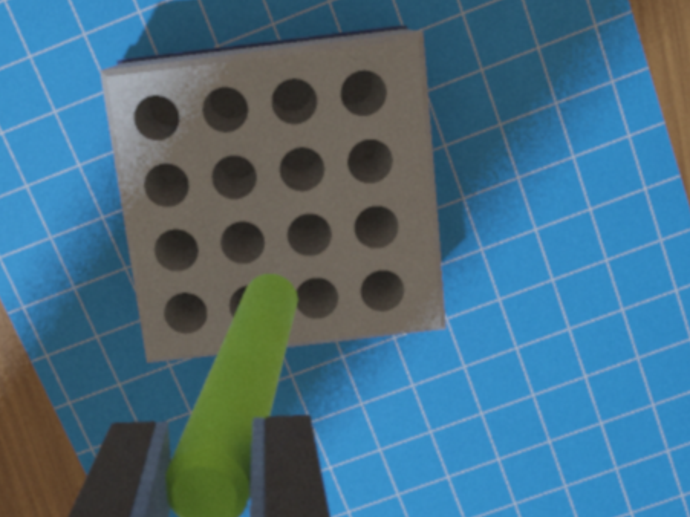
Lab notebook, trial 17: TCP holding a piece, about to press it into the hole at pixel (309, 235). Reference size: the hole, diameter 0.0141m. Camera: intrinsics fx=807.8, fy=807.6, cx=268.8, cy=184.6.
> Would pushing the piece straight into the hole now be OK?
No. Tilt the piece's back end 7 degrees right, pivoting on its tip. Move the piece 12.4 mm right and 2.9 mm towards the camera. Then guide it straight in.
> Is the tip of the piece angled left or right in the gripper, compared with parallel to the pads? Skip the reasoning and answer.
Right
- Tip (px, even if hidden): [271, 296]
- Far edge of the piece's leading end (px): [273, 314]
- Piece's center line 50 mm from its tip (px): [243, 380]
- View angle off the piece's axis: 21 degrees
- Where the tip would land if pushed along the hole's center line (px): [271, 247]
